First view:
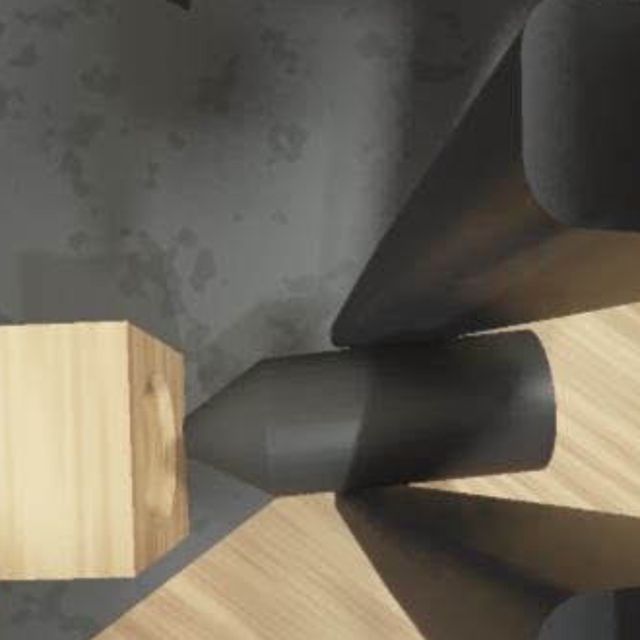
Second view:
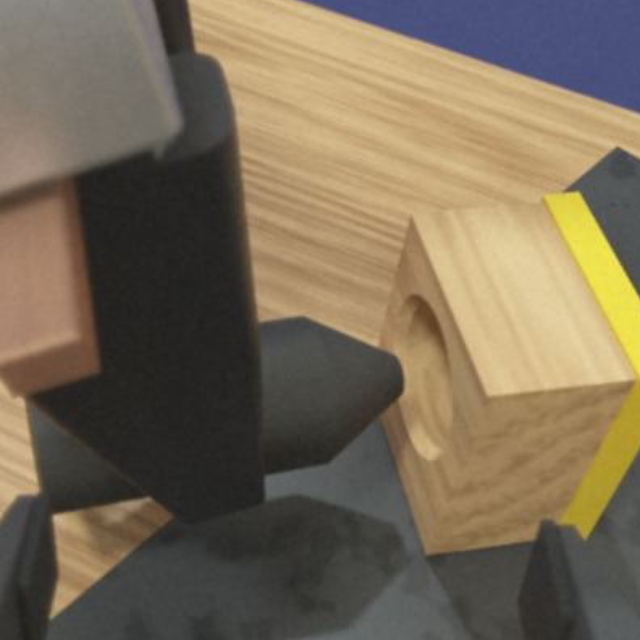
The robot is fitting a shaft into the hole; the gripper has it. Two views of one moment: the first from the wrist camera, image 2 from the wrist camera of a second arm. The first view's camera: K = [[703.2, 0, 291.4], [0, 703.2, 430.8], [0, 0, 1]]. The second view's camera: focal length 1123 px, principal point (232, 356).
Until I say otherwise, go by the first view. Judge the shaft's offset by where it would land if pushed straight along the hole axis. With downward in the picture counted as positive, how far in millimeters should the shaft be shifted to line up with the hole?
+2.1 mm
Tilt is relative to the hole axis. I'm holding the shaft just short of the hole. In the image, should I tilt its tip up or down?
Up
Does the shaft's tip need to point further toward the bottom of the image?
No
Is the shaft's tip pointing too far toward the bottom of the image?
Yes
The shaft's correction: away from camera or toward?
Away from the camera.
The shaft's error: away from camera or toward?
Toward the camera.
